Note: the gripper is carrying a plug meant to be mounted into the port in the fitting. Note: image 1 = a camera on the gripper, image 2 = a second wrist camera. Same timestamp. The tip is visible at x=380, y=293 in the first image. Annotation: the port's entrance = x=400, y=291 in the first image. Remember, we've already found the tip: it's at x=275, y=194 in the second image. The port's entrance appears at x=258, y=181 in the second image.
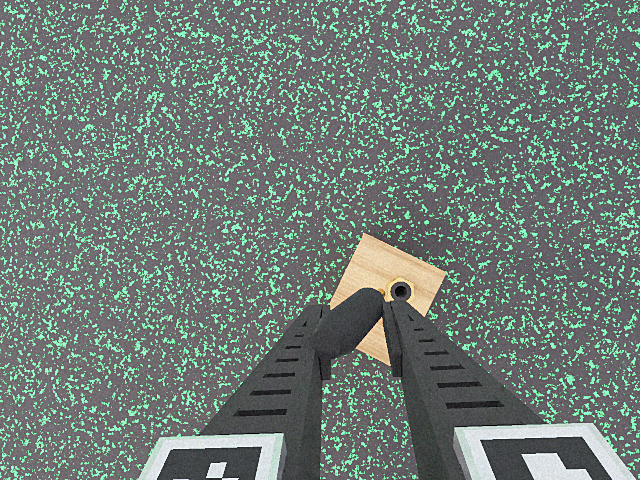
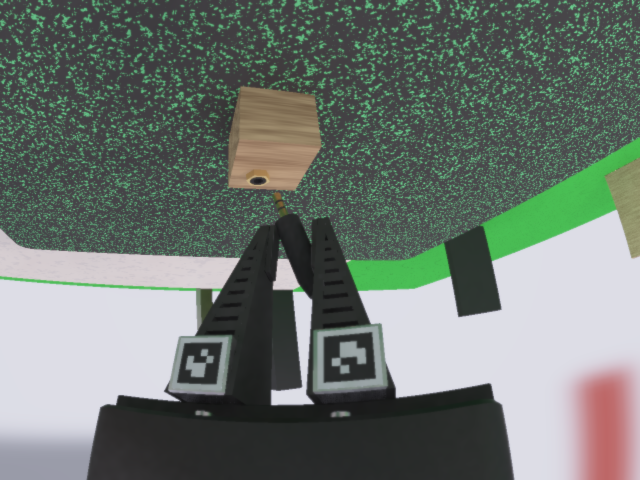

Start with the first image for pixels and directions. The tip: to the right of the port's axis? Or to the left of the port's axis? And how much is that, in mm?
Left, 7 mm
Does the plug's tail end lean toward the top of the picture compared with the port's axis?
No
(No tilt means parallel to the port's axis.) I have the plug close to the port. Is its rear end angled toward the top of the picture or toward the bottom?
Bottom
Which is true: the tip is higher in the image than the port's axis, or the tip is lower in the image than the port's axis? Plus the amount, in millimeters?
0 mm
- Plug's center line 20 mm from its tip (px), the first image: x=362, y=310
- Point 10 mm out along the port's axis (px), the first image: x=404, y=295
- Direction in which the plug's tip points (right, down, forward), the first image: [0.39, -0.11, 0.92]
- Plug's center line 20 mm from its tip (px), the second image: x=292, y=234
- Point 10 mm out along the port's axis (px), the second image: x=258, y=202
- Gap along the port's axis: 7 mm
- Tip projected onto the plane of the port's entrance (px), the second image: x=274, y=178
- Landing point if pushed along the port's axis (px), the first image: x=379, y=290
